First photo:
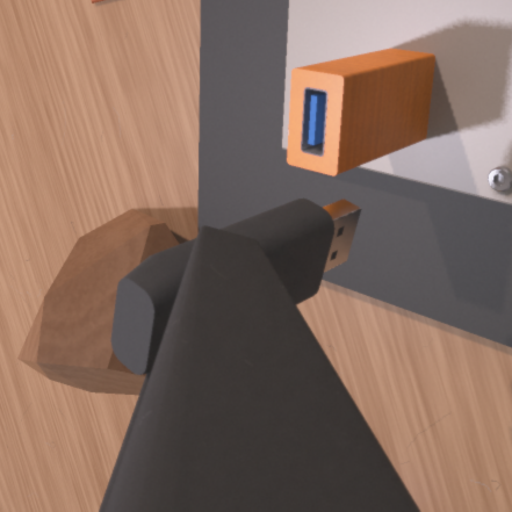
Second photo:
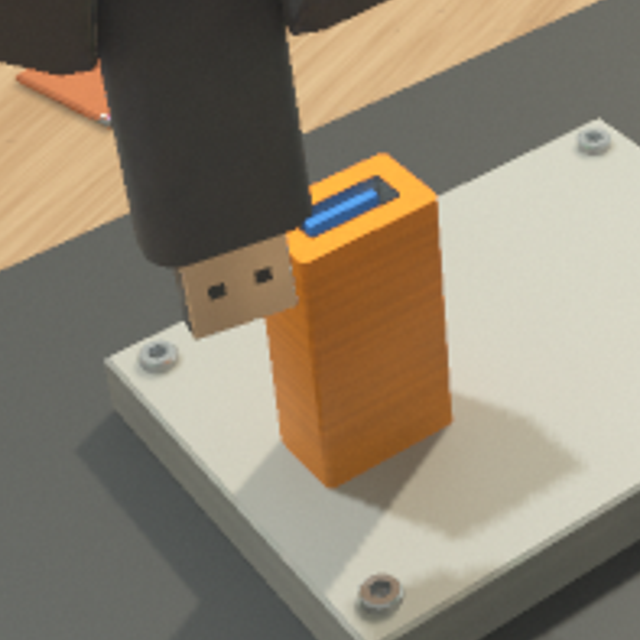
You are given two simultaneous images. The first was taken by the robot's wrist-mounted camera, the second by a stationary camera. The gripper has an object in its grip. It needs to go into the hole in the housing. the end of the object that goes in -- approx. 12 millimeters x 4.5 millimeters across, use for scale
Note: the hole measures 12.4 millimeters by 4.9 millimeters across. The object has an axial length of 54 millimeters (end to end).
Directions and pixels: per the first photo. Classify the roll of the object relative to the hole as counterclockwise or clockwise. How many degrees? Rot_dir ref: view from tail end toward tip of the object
12° clockwise
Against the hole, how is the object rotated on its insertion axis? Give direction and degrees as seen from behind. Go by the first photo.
Clockwise 12°
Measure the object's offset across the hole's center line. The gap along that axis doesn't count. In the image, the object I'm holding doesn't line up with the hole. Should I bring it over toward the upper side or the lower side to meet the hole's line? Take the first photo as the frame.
upper
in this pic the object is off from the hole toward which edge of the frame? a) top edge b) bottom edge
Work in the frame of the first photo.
b
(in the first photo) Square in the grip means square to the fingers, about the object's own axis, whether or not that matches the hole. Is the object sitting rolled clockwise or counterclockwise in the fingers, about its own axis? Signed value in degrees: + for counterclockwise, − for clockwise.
9
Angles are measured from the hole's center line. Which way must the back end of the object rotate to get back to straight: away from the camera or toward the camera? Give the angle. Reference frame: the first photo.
Toward the camera, 3°
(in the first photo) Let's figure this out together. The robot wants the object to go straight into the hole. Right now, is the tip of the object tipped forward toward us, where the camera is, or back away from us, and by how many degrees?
Forward toward us, 3 degrees.
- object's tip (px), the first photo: [345, 229]
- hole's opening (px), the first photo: [314, 122]
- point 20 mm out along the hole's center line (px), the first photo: [247, 141]
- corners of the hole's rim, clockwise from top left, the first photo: [305, 88], [326, 92], [322, 155], [301, 150]
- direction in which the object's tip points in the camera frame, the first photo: [0.70, -0.24, 0.67]
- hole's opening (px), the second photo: [344, 206]
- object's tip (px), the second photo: [240, 313]
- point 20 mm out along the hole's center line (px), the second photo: [330, 65]
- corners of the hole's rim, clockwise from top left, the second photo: [289, 217], [376, 176], [399, 195], [311, 237]
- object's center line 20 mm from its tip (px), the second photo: [214, 164]
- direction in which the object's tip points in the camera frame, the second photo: [0.08, 0.85, 0.53]
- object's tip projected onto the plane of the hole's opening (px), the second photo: [241, 315]
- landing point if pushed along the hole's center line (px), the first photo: [346, 229]
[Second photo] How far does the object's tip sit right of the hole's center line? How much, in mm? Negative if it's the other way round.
-13.1
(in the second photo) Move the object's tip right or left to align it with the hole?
right
